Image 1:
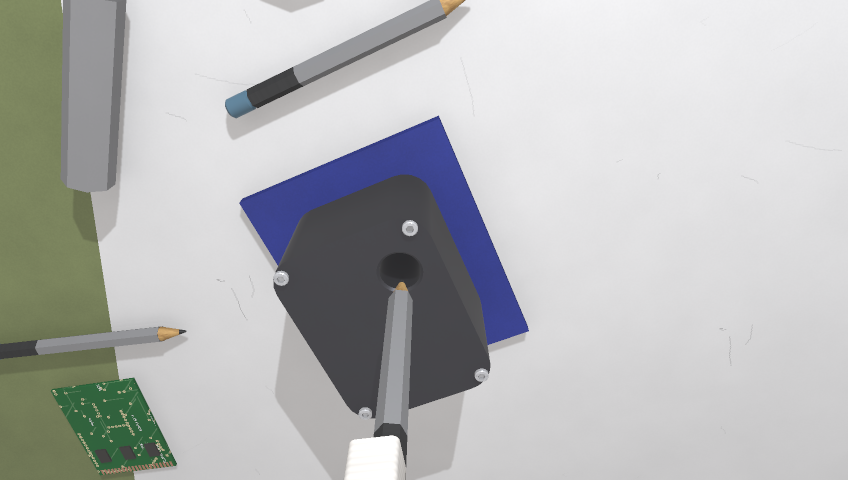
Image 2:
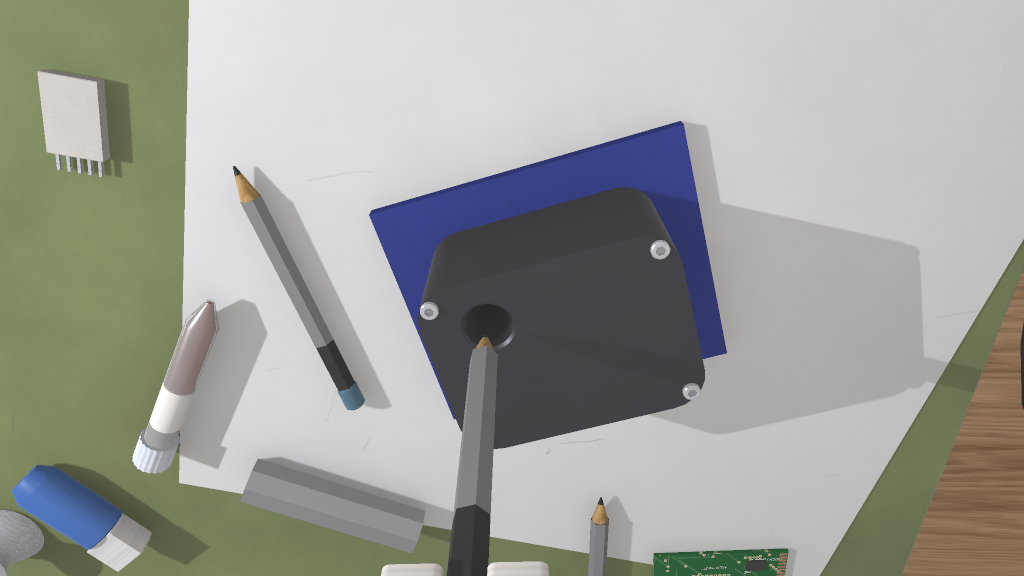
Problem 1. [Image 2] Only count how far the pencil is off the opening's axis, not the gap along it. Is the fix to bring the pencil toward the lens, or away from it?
Away from the lens, 1.1 mm.
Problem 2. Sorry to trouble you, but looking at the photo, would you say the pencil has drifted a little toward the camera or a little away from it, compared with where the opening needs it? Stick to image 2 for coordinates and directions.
toward
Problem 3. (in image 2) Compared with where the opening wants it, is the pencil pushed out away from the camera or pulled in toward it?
Pulled in
